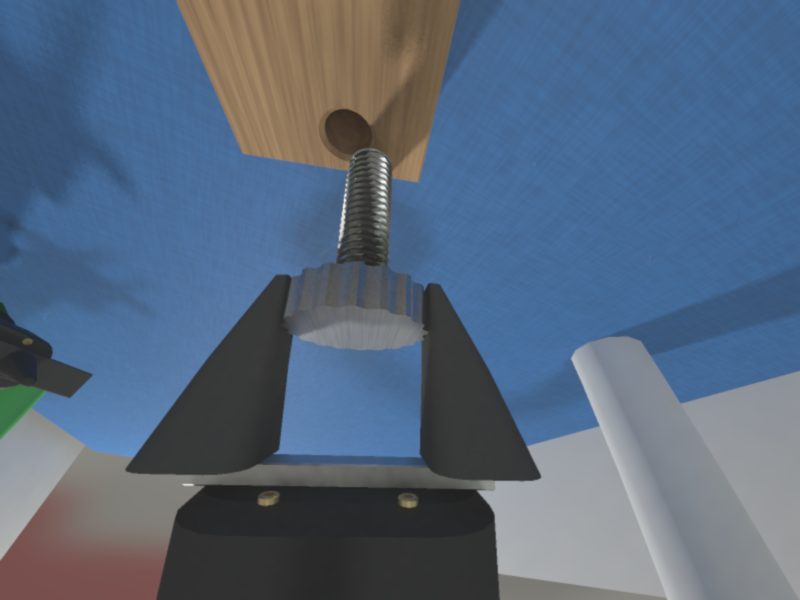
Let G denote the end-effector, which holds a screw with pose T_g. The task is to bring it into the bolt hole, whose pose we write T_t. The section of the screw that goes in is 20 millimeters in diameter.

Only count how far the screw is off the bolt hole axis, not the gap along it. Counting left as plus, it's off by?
-12.4 mm

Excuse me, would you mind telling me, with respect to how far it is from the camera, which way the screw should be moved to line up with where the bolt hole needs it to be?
Nearer the camera

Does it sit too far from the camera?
Yes.

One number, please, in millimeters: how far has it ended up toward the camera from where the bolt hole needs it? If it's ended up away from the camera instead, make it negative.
-8.3 mm

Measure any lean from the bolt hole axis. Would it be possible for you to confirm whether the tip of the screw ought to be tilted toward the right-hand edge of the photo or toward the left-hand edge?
It ought to be tilted toward the right-hand edge.

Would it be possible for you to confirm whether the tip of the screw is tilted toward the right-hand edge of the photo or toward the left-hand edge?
It is tilted toward the left-hand edge.

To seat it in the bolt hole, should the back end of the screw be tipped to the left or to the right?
left
